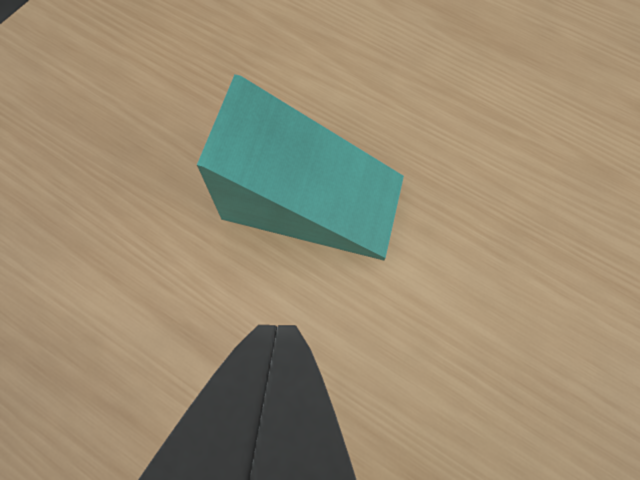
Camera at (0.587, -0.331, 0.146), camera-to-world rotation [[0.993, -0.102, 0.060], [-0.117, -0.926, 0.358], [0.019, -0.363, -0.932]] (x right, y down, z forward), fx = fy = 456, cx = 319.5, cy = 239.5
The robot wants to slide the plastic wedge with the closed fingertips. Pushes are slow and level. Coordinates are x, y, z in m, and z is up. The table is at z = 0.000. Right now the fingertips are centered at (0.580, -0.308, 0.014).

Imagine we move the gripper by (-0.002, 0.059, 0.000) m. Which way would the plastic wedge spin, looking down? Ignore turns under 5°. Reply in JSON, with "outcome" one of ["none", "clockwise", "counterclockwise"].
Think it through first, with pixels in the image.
The push goes from (277, 335) to (256, 159).
In the image, it goes mostly up.
The center of mass is at (290, 176).
The push's line passes left of the center of mass.
Pushing up, left of the center of mass, turns it clockwise.
Answer: {"outcome": "clockwise"}
